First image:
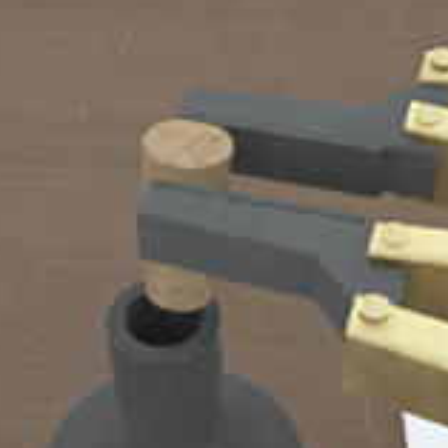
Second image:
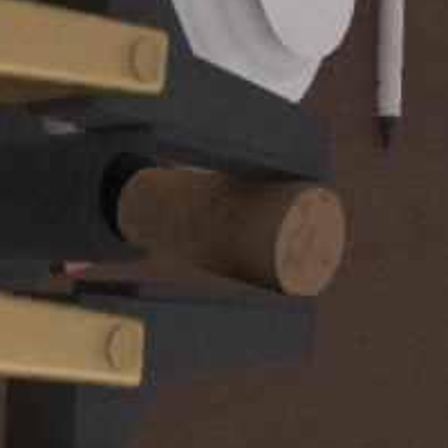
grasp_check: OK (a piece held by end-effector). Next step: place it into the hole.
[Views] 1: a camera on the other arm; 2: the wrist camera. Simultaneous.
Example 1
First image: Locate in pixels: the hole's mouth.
(163, 317)

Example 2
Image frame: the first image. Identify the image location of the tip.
(179, 290)

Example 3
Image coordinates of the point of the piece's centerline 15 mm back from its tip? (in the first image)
(183, 218)

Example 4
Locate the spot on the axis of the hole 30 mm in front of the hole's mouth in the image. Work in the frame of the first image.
(153, 188)

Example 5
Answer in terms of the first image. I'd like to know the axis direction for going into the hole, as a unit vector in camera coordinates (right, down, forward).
[0.01, 0.66, 0.75]

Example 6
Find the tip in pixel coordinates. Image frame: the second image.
(146, 206)

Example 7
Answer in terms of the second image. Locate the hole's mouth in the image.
(131, 195)

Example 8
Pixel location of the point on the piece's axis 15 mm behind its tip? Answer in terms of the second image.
(224, 224)

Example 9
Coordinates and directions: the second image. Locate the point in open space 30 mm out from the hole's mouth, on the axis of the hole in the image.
(303, 193)

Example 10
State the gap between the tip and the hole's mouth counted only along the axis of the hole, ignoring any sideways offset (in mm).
5.4

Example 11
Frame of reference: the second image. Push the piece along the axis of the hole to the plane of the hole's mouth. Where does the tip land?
(118, 207)

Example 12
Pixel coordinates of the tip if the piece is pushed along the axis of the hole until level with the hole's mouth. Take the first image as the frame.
(180, 312)

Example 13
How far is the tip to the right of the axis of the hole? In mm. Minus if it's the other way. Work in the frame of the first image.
3.1

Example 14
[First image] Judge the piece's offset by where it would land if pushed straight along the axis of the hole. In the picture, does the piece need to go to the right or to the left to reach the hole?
It needs to go to the left.

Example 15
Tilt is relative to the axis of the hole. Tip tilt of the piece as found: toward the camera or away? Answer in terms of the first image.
As found, the tip is tilted 8° toward the camera.

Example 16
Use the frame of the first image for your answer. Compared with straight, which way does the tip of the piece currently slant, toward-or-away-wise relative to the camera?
Toward the camera

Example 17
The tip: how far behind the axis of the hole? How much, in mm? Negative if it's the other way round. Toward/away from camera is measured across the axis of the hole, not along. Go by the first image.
1.0

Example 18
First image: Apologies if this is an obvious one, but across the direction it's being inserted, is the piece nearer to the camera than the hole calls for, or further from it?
further

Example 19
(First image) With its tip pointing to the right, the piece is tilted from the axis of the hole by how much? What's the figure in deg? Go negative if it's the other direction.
-6

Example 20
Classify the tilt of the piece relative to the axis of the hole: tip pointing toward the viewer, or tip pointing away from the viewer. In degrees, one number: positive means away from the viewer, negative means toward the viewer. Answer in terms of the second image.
4
